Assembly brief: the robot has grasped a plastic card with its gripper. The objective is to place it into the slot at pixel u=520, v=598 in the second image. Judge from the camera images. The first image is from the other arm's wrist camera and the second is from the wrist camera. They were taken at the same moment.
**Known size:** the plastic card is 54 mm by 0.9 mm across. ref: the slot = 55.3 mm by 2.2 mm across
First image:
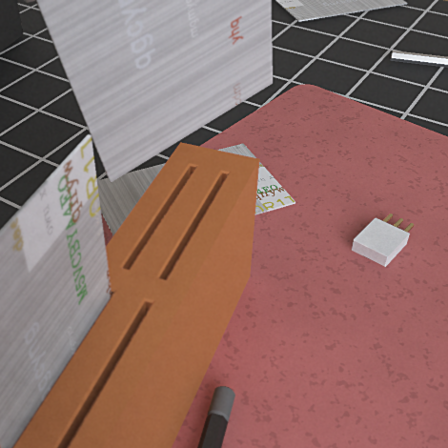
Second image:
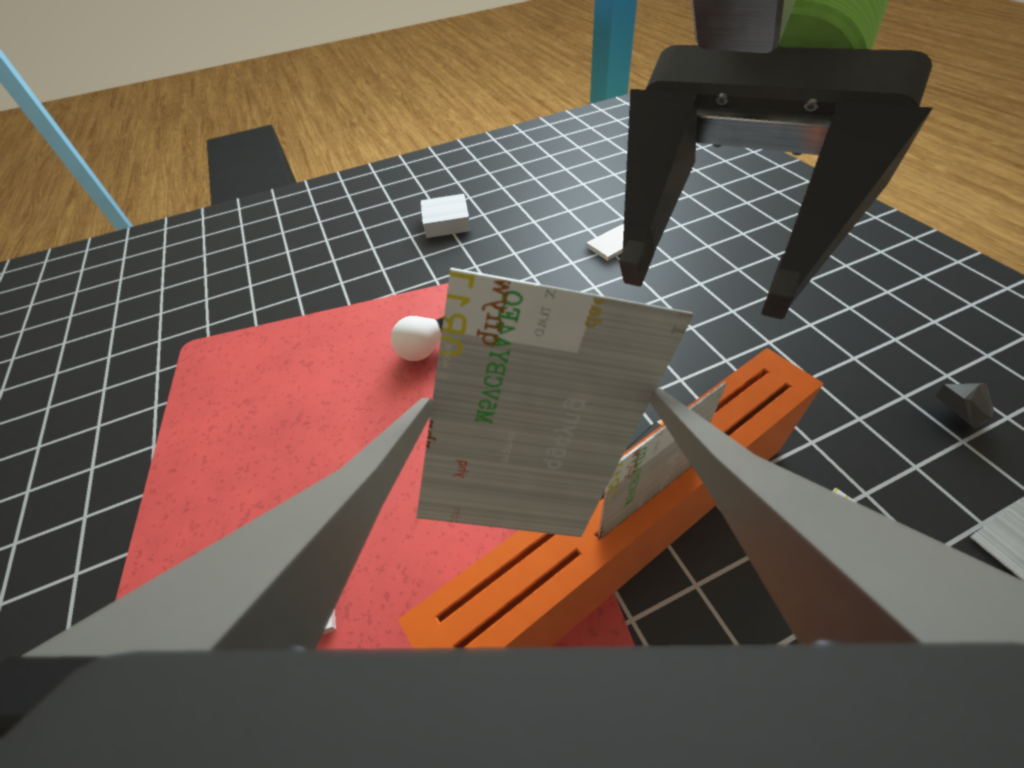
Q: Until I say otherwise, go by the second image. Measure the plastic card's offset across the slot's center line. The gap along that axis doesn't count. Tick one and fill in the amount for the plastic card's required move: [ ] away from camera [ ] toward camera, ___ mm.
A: Toward camera, 12.4 mm
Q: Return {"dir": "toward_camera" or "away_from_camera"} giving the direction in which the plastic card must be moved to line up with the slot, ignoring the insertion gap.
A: {"dir": "toward_camera"}
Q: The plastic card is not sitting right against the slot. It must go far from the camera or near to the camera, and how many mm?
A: Near to the camera, by 12.4 mm.
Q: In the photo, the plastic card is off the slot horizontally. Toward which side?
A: The left side
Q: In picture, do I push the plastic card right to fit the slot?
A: Yes
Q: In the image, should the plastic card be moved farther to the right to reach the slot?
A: Yes
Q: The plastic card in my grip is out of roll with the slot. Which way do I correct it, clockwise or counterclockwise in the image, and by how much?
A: Counterclockwise, by 36°.
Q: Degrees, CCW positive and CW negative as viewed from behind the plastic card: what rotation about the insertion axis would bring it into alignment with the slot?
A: 36°
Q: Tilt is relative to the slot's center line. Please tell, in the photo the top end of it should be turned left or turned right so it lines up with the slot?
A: left
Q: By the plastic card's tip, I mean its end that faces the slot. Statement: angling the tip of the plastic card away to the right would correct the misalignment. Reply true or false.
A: true
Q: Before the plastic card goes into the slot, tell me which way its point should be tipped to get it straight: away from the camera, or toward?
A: Away
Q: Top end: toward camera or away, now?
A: away
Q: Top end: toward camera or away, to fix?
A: toward
